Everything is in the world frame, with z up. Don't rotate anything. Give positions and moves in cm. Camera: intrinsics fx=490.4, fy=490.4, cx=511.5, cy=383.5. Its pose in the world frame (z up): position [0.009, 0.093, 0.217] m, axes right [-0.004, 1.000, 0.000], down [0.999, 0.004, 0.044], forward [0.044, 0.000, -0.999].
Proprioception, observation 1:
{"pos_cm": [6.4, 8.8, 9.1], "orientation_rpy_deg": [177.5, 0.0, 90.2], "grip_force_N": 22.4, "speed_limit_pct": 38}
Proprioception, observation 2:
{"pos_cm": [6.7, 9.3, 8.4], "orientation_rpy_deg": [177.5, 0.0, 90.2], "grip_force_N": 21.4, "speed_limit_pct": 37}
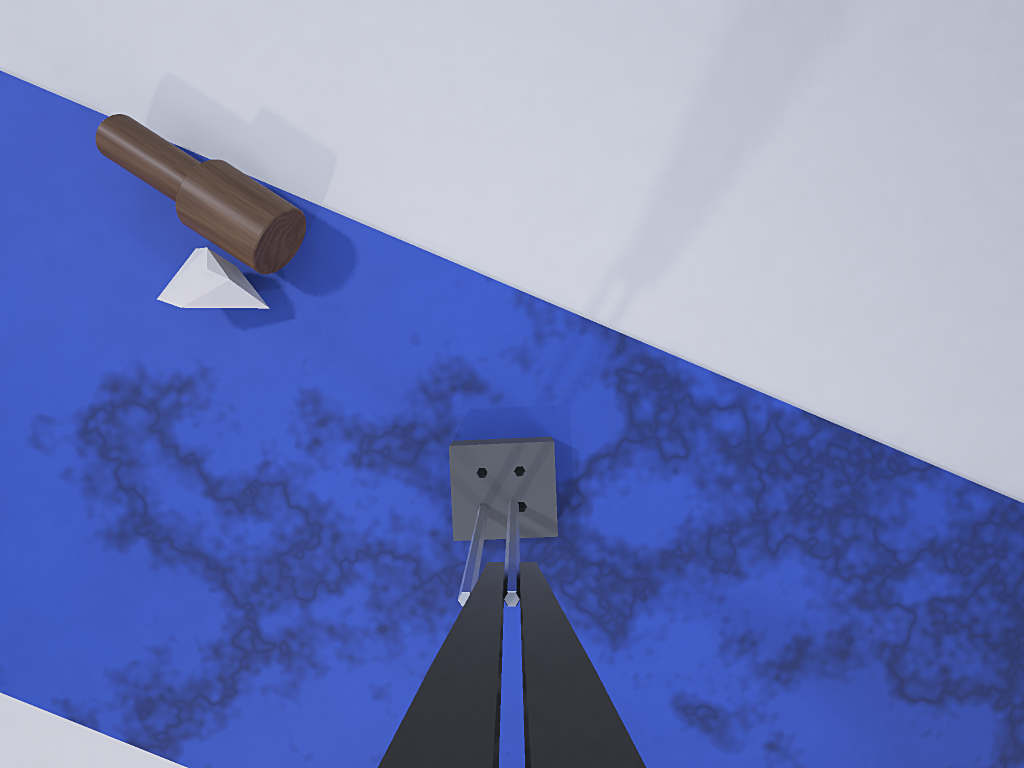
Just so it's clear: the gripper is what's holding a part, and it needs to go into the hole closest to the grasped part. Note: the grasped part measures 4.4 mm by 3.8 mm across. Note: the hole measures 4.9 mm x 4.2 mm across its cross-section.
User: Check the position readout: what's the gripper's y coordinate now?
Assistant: 9.3
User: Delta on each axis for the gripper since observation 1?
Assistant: [0.3, 0.5, -0.7]
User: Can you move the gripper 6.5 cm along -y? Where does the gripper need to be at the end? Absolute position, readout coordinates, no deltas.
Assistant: [6.7, 2.8, 8.4]
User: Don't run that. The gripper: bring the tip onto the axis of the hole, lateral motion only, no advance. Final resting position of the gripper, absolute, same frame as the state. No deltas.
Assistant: [6.8, 9.6, 8.4]
